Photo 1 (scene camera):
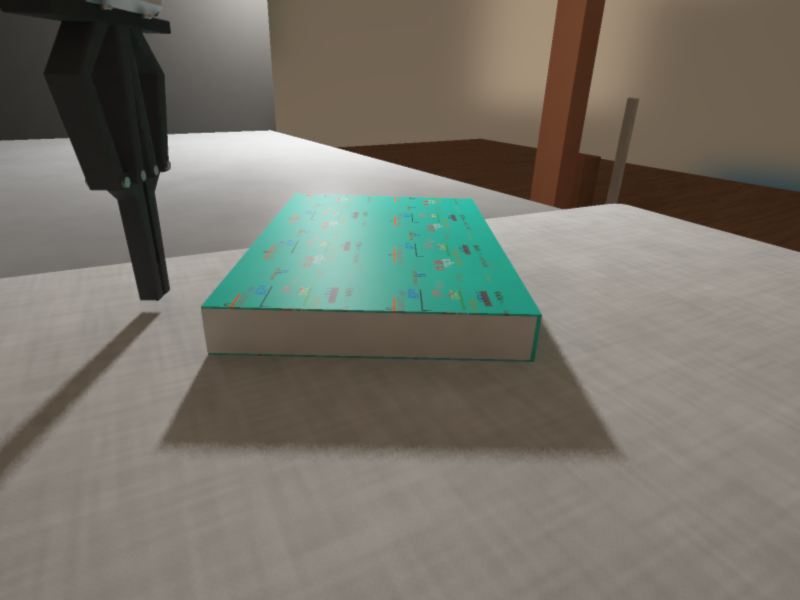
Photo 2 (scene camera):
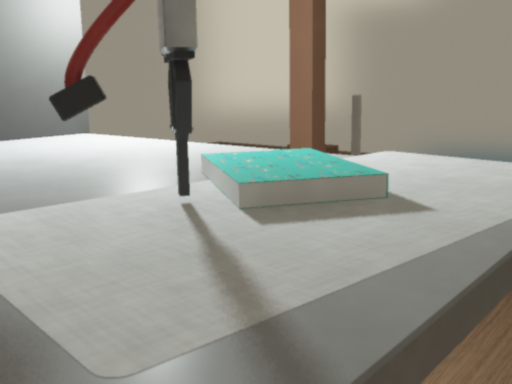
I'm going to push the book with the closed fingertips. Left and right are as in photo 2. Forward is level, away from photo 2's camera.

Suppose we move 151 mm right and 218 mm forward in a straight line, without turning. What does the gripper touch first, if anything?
The book
